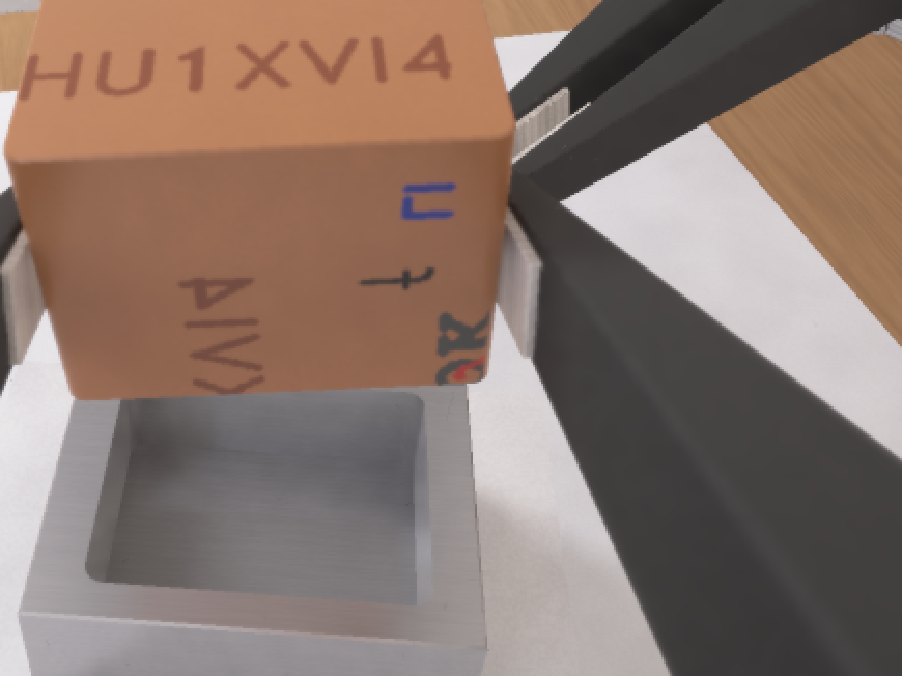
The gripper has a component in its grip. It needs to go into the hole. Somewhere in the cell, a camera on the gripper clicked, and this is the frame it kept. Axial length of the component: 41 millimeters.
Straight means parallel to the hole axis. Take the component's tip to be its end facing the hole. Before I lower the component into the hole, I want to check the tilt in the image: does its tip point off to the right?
Yes

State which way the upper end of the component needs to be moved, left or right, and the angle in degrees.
Right, 5 degrees

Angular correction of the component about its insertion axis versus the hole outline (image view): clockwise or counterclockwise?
clockwise

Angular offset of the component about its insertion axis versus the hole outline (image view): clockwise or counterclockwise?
counterclockwise

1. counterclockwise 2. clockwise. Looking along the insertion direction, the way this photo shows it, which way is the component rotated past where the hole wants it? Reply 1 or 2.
1

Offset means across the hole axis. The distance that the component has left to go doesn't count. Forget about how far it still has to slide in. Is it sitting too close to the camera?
Yes

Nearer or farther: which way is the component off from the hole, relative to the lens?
Nearer

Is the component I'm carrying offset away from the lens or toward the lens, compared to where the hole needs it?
It's offset toward the lens.

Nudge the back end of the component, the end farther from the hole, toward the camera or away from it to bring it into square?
Away from it

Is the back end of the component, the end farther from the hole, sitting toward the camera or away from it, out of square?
Toward the camera

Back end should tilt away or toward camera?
away
